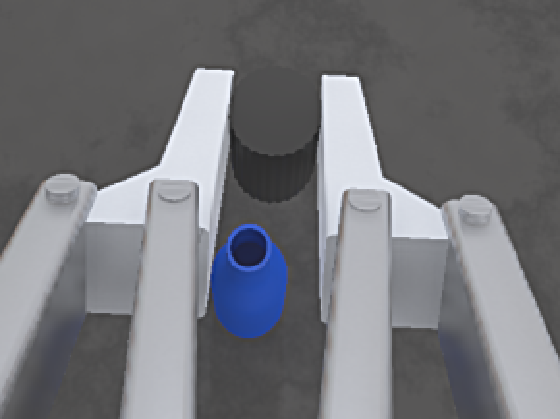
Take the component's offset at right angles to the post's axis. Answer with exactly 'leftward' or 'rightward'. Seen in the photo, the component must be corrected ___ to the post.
leftward

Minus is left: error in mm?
4 mm

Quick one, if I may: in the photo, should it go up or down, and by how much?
Down, 7 mm

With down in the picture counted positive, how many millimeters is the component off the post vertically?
-7 mm
